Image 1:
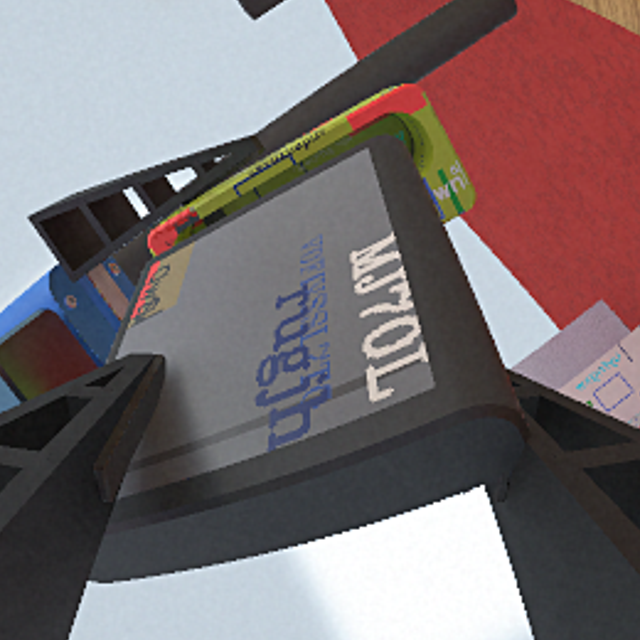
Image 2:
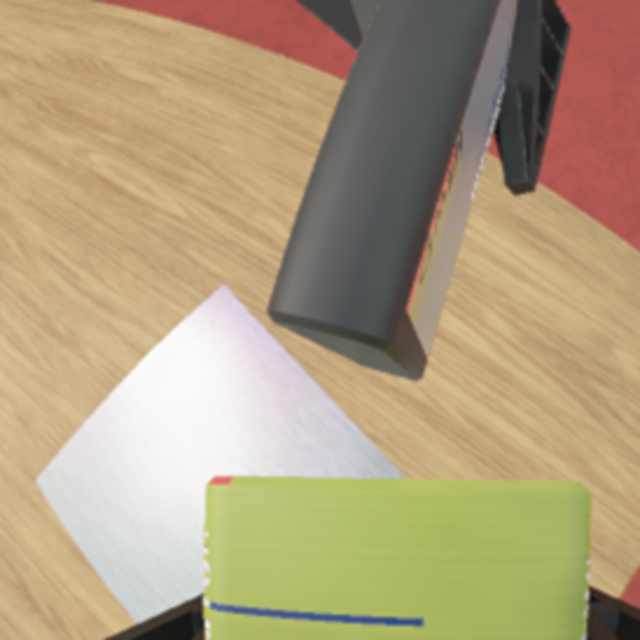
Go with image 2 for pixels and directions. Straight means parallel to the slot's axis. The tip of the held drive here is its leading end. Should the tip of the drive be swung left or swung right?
It should be swung right.

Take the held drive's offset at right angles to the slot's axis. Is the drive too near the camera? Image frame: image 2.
Yes

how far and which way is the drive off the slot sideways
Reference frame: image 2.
3 mm left

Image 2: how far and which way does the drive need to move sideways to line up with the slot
3 mm right

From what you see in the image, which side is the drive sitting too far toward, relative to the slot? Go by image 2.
The left

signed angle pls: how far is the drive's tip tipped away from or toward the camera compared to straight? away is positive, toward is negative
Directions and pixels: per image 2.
+11°

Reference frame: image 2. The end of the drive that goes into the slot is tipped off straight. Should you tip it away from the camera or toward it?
toward
